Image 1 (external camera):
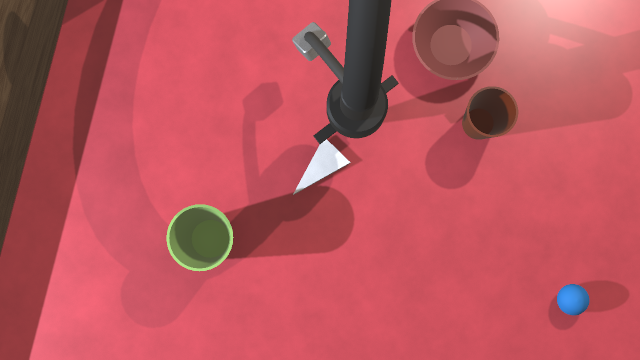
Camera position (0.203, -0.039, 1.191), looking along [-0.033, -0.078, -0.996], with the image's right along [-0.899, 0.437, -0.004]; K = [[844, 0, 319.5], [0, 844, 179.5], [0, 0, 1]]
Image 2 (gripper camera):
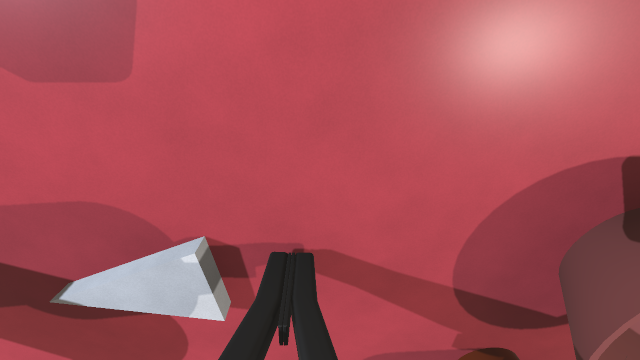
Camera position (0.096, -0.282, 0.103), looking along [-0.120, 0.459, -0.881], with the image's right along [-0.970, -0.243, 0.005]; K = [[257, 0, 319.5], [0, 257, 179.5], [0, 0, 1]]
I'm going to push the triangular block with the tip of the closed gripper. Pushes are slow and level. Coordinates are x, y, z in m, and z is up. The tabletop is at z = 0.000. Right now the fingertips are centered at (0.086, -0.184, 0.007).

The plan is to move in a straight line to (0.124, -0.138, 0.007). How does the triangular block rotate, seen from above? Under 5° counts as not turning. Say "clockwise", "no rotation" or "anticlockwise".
clockwise
